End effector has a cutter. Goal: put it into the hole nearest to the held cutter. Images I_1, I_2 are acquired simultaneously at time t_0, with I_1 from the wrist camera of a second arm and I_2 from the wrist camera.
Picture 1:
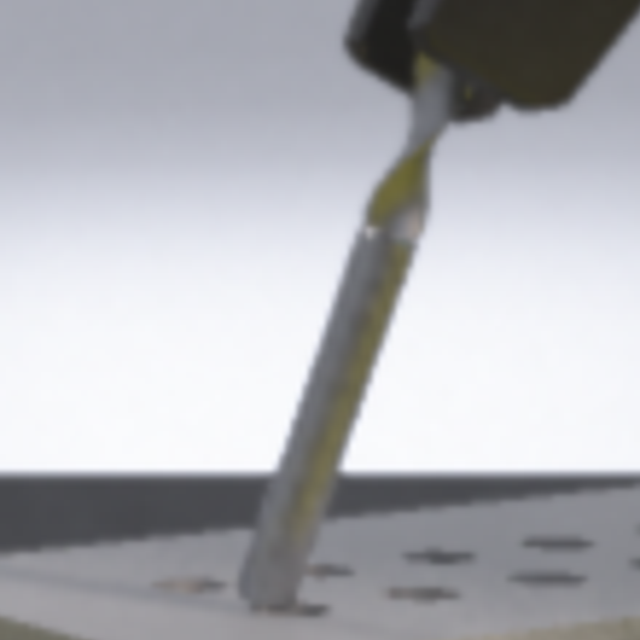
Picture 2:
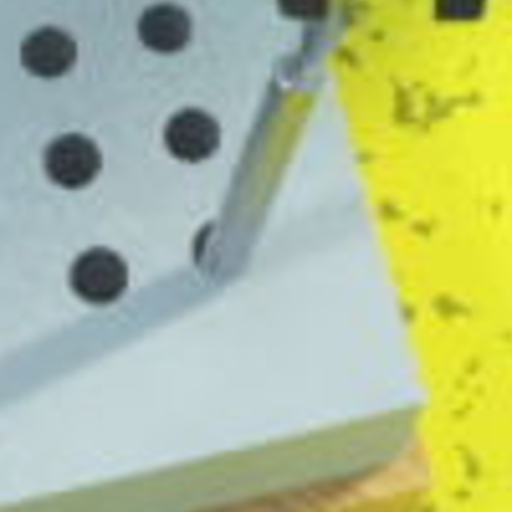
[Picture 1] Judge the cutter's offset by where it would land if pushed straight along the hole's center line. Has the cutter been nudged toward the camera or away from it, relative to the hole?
Toward it

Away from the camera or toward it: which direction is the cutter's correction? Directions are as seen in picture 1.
Away from the camera.

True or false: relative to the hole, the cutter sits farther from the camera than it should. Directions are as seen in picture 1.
False

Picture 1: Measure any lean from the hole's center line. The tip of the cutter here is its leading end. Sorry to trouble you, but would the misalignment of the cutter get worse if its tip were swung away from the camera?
Yes

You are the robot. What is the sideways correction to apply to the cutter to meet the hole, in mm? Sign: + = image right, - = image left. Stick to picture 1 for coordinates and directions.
+1.7 mm

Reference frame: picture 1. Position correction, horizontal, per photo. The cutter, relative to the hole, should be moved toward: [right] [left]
Right

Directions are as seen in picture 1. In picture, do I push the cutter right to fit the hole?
Yes

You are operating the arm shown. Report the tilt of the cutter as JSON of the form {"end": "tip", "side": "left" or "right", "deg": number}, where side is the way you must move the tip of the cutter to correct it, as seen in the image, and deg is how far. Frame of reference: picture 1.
{"end": "tip", "side": "right", "deg": 19}
